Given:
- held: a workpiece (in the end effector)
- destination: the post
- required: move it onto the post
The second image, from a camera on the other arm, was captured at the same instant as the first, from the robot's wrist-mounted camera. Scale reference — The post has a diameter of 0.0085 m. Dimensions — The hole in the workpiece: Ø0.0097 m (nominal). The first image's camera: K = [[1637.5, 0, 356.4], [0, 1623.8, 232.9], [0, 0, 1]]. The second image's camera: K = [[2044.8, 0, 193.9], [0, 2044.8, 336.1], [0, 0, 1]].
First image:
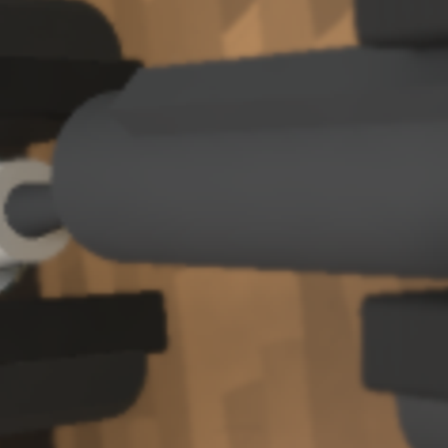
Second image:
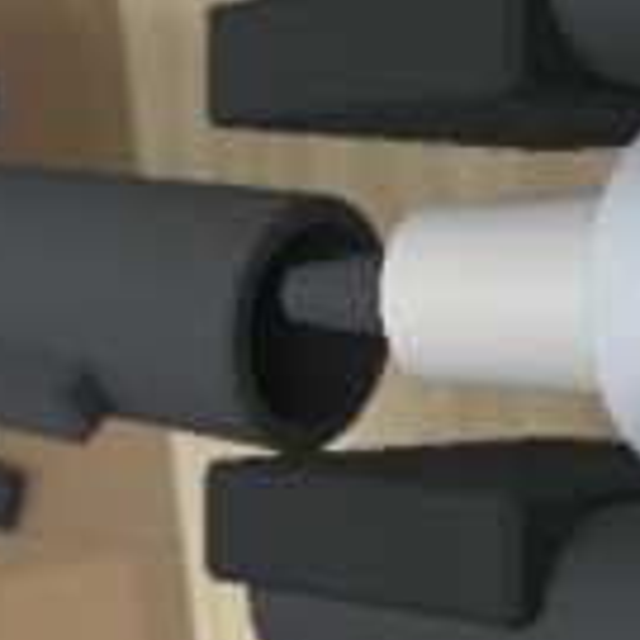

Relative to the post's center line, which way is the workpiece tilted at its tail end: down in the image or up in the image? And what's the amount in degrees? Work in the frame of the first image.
down, 5.9°
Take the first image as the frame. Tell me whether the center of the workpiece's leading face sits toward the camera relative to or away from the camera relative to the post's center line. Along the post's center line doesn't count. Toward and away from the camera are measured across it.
away
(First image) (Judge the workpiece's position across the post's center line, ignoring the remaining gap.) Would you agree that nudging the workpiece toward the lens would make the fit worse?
No
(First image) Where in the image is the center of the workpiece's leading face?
(124, 176)
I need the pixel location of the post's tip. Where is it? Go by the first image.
(82, 200)
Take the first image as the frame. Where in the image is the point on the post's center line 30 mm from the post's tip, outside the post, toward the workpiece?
(358, 145)
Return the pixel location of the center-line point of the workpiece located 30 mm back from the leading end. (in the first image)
(414, 171)
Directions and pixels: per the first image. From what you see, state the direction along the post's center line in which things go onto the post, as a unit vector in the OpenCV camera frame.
[-0.64, 0.09, 0.76]
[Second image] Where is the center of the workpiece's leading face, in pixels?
(317, 325)
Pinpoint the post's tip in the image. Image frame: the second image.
(300, 293)
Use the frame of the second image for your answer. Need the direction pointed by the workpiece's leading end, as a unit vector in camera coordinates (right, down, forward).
[0.73, 0.12, -0.68]
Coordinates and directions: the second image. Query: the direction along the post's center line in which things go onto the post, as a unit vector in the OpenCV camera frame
[0.74, 0.02, -0.68]
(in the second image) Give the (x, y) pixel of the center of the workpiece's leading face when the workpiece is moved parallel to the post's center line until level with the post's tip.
(338, 325)
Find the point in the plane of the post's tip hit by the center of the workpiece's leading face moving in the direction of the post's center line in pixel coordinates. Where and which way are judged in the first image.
(114, 178)
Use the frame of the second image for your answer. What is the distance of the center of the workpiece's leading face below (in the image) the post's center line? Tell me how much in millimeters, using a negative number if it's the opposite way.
1.4
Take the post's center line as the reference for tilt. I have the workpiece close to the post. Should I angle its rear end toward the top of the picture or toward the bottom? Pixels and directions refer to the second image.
Bottom
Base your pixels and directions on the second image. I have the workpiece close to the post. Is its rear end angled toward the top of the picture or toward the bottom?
Top
